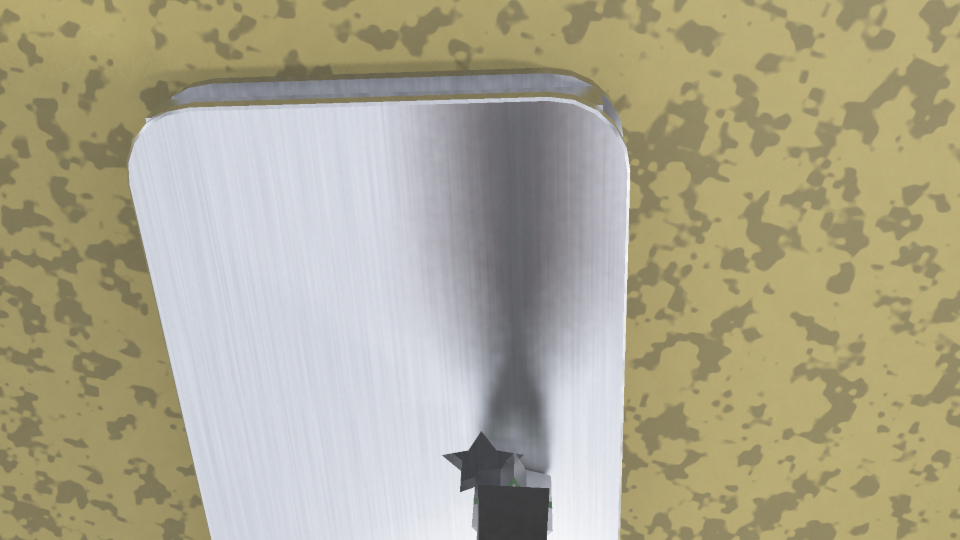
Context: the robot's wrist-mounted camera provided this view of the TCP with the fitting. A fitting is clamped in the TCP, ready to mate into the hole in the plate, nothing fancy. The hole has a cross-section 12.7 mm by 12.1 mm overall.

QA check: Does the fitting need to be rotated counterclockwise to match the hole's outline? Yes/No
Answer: Yes

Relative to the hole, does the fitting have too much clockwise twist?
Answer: Yes.

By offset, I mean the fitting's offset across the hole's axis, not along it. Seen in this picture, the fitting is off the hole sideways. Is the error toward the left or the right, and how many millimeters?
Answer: Toward the right, 4.7 mm

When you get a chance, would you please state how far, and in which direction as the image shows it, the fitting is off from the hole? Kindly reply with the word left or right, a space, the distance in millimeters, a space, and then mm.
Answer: right 4.7 mm

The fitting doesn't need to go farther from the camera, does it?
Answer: No, it doesn't.

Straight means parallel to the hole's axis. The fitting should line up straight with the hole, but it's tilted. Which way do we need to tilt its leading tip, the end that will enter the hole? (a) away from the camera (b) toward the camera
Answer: b

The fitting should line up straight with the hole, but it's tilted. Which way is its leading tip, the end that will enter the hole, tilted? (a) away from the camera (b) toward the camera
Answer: a

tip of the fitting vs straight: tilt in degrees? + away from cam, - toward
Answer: +3°
